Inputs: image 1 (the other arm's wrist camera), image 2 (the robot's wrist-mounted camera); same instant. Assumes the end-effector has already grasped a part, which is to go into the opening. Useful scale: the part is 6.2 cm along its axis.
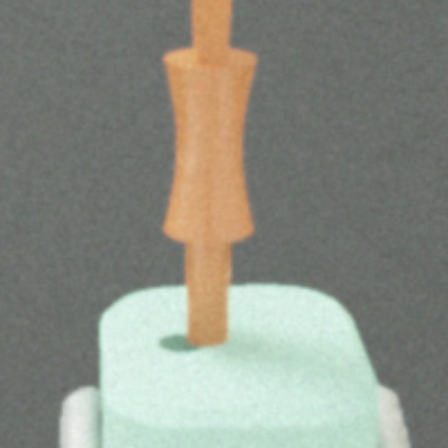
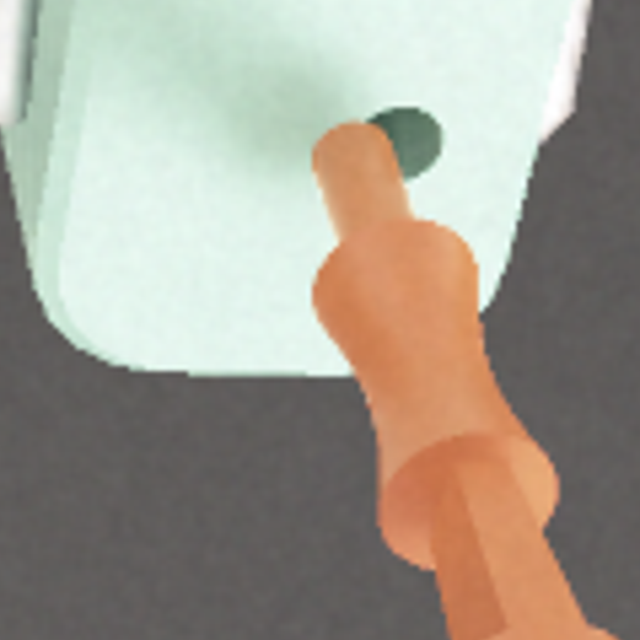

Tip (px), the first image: [207, 338]
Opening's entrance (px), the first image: [182, 342]
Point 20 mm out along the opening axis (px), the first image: [183, 137]
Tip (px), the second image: [350, 153]
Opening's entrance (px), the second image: [398, 145]
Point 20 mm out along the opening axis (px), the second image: [487, 395]
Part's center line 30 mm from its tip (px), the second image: [483, 548]
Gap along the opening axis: 0.1 mm
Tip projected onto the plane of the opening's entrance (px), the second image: [349, 151]
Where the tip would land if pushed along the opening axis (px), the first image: [207, 340]

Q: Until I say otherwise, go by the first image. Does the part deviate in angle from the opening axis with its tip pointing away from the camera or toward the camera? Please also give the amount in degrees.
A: 0.0°

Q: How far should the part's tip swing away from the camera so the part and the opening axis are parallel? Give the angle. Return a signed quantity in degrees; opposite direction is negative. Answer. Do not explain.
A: 0.0
